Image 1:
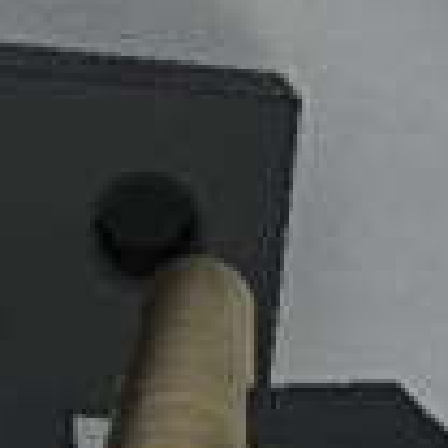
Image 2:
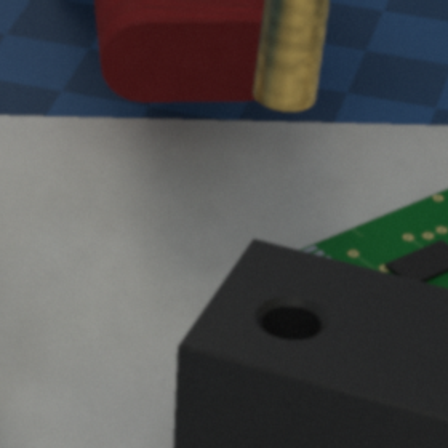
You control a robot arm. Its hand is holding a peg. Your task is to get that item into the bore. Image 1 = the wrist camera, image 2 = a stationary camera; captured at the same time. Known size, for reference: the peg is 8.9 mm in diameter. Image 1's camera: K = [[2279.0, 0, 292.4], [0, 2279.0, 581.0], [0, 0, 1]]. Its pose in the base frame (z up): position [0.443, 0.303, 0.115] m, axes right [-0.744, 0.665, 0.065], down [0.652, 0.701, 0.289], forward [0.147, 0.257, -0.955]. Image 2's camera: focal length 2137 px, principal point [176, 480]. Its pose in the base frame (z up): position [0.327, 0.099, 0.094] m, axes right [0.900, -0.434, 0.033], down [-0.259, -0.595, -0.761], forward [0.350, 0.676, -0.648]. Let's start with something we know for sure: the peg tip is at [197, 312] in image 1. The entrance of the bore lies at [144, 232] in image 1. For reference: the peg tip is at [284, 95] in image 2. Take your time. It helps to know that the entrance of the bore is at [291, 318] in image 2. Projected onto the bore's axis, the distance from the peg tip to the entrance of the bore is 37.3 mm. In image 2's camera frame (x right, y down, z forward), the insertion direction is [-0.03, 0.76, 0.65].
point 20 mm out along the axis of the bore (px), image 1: [145, 266]
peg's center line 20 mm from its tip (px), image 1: [190, 370]
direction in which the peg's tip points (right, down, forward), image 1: [-0.02, -0.31, 0.95]
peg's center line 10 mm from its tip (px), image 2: [293, 31]
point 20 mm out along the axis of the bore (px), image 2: [301, 206]
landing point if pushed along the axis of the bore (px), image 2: [268, 310]
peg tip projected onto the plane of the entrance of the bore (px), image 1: [187, 241]

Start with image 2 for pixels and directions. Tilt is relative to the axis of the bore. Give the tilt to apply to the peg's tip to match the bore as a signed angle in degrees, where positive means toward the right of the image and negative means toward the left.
+3°

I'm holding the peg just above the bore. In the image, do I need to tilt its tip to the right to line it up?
Yes

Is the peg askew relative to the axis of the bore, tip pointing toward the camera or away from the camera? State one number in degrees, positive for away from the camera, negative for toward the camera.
-1

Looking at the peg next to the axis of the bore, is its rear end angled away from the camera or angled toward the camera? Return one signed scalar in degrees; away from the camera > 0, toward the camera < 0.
1

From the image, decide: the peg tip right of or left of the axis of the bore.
left

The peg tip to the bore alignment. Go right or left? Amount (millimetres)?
4 mm right

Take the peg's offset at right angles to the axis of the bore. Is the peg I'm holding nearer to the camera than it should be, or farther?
It's farther than it should be.
